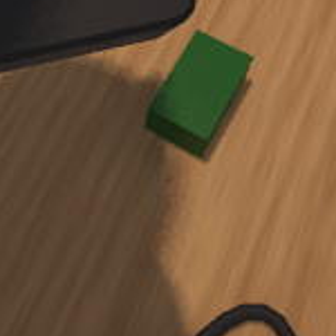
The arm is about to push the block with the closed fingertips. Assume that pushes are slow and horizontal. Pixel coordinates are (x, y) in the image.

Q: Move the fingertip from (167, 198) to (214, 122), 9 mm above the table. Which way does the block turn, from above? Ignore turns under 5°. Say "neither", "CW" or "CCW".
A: CCW
